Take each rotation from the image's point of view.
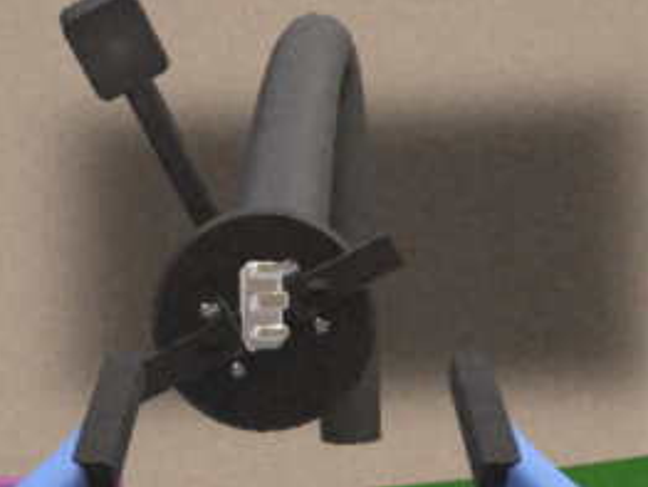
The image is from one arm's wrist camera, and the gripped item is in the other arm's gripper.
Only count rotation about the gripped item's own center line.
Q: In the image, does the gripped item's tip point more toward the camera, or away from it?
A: toward
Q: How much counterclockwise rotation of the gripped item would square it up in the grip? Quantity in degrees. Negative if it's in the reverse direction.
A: 26
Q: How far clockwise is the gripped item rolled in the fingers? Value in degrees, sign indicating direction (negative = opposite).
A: 26
